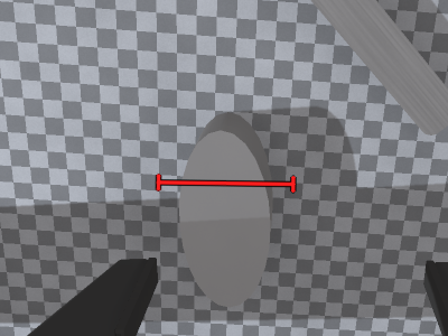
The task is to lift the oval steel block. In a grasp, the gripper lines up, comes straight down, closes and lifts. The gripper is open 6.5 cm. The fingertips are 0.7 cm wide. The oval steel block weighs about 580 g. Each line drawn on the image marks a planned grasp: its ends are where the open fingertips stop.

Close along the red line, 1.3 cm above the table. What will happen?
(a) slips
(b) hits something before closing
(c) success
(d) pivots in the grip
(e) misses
c
